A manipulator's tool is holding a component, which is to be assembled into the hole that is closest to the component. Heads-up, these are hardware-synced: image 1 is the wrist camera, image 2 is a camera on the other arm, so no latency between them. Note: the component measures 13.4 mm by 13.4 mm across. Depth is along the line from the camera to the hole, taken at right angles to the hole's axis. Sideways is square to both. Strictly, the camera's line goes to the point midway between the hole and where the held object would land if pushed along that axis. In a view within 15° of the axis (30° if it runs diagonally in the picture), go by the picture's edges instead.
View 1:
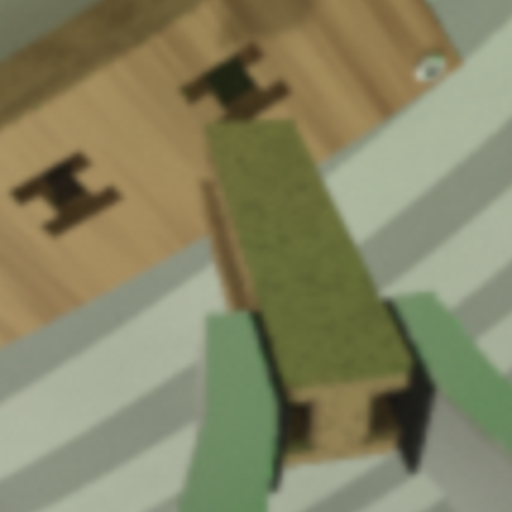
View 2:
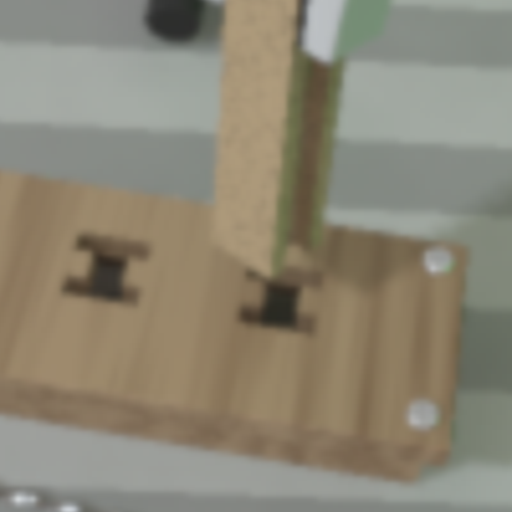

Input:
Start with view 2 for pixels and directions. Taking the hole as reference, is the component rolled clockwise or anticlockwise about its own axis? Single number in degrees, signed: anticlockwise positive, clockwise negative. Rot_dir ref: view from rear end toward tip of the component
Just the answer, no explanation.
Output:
-34

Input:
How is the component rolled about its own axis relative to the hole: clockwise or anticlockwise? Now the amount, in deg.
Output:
34° clockwise
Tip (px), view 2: [266, 246]
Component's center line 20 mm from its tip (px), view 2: [275, 154]
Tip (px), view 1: [244, 157]
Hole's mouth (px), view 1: [236, 91]
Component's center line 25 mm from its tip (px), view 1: [278, 248]
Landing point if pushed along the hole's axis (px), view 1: [216, 102]
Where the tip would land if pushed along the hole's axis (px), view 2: [262, 291]

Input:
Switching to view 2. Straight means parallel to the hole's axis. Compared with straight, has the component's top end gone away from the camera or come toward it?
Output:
Away
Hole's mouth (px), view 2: [281, 296]
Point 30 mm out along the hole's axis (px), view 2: [293, 197]

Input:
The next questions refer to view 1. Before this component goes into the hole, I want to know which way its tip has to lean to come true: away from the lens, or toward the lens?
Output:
Toward the lens

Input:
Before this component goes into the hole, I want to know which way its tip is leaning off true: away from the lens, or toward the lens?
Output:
Away from the lens
